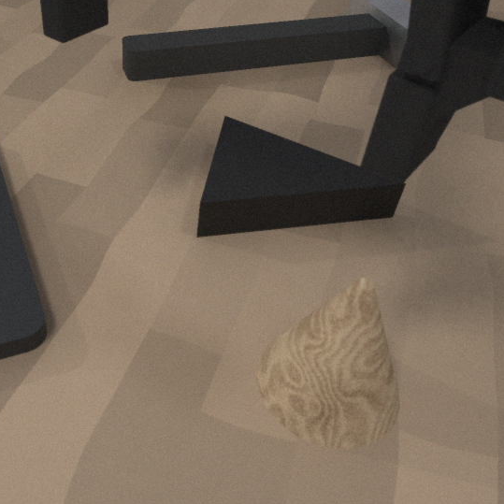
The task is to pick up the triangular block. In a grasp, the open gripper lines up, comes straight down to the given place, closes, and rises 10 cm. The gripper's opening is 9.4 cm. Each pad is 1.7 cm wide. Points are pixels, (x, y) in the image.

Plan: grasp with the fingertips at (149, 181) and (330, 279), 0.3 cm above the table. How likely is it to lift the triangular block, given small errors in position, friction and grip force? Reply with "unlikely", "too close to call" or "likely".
too close to call
